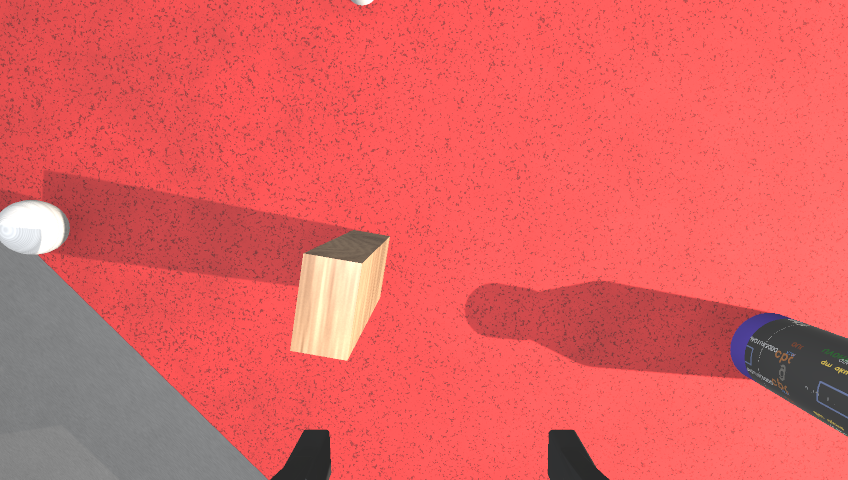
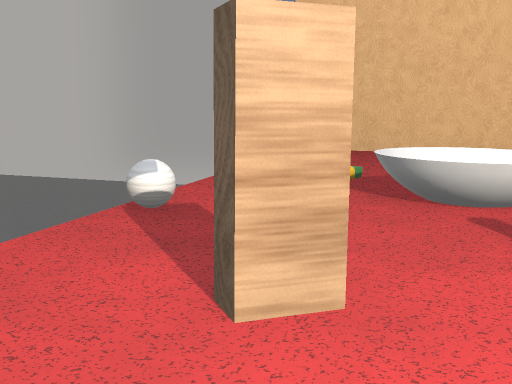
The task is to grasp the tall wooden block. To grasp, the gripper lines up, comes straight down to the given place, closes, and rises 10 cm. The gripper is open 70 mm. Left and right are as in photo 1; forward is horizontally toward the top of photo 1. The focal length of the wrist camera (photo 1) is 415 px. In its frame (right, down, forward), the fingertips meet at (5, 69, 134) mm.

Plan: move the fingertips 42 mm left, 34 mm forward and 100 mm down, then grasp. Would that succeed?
Yes

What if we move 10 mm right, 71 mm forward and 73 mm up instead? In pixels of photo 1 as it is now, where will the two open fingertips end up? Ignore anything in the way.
(250, 293) and (798, 289)
